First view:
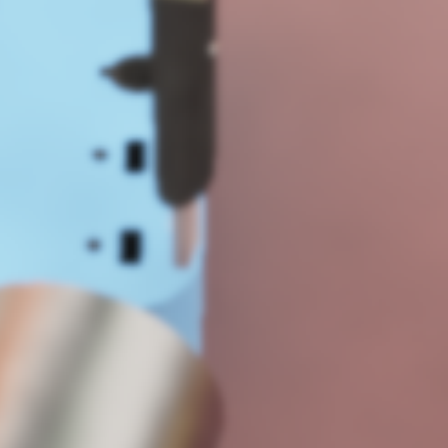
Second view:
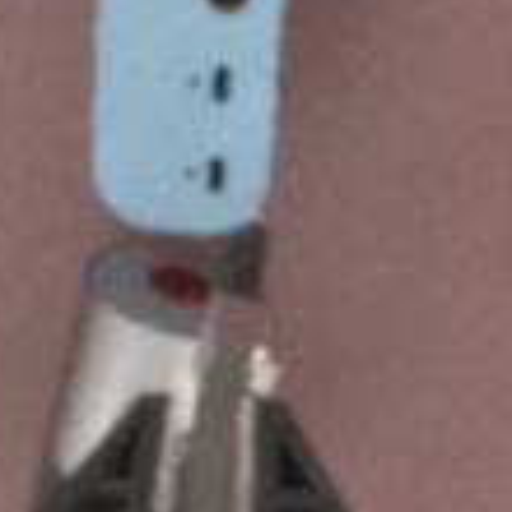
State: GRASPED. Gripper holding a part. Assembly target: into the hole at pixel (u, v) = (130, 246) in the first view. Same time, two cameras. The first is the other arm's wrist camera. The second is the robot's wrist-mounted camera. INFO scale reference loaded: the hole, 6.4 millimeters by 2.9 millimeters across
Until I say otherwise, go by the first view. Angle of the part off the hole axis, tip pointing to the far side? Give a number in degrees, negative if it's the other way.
0

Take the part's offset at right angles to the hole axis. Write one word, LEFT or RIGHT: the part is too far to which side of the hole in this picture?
RIGHT

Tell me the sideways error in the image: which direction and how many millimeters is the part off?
Right, 6.2 mm

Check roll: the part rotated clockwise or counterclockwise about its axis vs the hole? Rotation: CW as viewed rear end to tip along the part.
clockwise

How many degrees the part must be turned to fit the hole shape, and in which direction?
15° counterclockwise

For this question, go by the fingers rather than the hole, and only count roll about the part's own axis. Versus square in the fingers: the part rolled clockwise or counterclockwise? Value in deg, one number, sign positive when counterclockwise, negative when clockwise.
-15

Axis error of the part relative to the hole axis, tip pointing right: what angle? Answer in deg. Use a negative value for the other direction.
1

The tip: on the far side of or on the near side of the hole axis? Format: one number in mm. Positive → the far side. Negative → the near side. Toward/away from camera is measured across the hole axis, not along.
-6.1

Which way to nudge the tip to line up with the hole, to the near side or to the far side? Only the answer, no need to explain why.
far side
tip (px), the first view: [186, 252]
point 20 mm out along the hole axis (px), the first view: [128, 107]
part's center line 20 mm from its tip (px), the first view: [184, 107]
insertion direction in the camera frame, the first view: [0.02, 0.59, 0.80]
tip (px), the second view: [251, 223]
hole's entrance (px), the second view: [216, 175]
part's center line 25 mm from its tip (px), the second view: [239, 293]
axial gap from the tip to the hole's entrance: 4.9 mm
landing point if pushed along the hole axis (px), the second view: [253, 211]
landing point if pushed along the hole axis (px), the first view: [185, 284]

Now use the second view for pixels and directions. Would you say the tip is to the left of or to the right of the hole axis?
right

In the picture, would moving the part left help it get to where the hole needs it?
Yes
